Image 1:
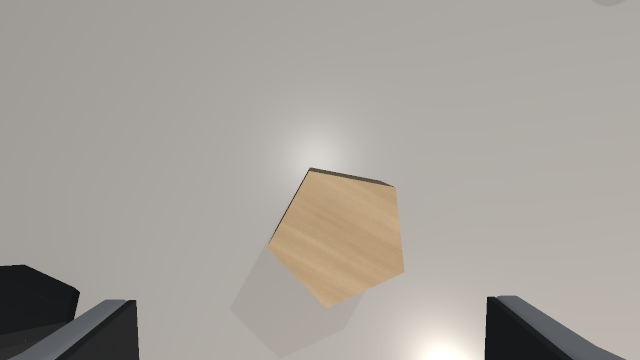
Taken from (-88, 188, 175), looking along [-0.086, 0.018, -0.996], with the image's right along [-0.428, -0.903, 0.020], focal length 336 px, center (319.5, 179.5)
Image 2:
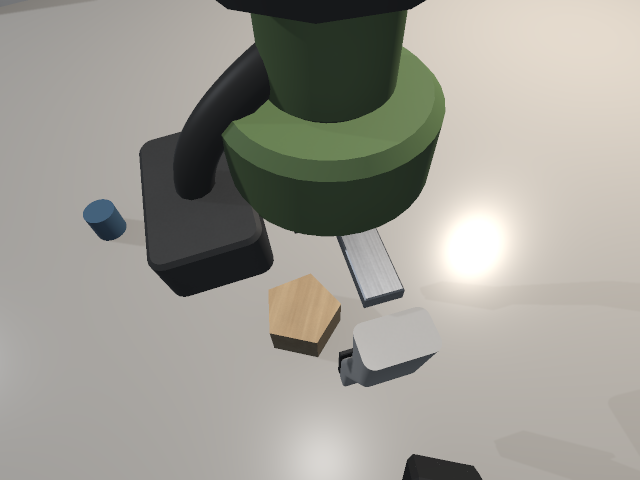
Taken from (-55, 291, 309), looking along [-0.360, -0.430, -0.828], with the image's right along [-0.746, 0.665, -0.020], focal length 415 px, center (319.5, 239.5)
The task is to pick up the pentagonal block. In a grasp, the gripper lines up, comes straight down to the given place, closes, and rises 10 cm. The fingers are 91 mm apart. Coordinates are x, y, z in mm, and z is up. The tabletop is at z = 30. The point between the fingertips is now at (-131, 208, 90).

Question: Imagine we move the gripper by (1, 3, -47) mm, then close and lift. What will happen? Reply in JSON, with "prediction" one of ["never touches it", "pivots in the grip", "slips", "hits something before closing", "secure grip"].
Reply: {"prediction": "secure grip"}

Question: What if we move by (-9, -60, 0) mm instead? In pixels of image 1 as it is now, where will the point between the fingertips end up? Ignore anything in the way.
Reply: (536, 266)

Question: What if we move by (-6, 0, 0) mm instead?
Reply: (323, 353)

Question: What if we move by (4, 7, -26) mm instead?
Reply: (288, 288)

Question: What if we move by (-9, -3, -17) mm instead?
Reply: (333, 322)

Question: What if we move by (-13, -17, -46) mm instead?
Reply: (366, 279)
